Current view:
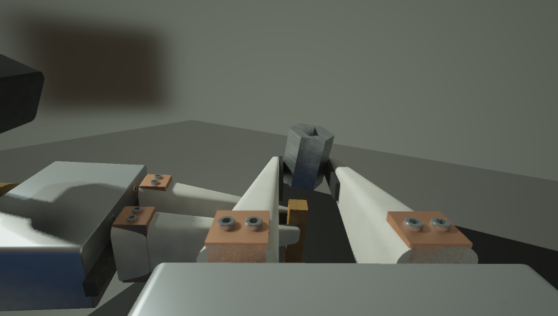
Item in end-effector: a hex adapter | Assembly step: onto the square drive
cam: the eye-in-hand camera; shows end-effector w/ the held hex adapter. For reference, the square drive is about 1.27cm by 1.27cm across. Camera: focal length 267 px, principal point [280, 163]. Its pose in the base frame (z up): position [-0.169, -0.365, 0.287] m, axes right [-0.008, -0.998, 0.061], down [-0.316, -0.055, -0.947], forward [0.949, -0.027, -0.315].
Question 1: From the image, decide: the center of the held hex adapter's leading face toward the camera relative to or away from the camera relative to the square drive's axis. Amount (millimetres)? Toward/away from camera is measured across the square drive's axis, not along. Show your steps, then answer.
Leading end at [301, 179], square drive at [298, 204]
Gap along the axis ≈ 19.3 mm
Pushed straight on, it lands at [298, 204]
Its miss has a component of 0.2 px away from the camera
Scale that way ≈ 0.78 px/mm
Offset = 0.2 / 0.78 = 0.3 mm
Answer: Away, 0.3 mm

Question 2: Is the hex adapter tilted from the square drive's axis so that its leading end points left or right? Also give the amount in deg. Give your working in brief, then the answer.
Leading end at [301, 179]
30 mm back along its center line: [310, 137]
If it were straight, that would be at [305, 136]
The difference has a component of 4.8 px right
At about 1.64 px/mm, that's 4.8 / 1.64 = 2.9 mm
Its tail end leans asin(2.9 / 30) = 6° that way, so its leading end points left
Answer: Left, 6 degrees

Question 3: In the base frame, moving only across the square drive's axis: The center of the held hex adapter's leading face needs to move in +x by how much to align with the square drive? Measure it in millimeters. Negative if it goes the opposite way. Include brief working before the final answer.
Move right ≈ -0.4 mm, along [-0.12, -0.99, -0.01]
Move away from the camera ≈ -0.3 mm, along [0.99, -0.12, 0.10]
x: -0.4 × -0.12 + -0.3 × 0.99 = -0.2 mm
Answer: -0.2

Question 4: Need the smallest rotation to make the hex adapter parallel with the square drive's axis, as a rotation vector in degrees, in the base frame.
[-5, 3, -1]

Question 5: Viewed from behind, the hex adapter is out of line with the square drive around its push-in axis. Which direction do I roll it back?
Clockwise

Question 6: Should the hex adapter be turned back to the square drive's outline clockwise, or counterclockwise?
clockwise

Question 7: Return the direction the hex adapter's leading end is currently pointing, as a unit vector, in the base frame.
[0.16, 0.09, -0.98]

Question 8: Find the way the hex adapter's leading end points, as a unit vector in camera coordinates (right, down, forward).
[-0.15, 0.88, 0.46]

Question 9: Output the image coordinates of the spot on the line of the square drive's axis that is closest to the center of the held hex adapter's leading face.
[300, 179]
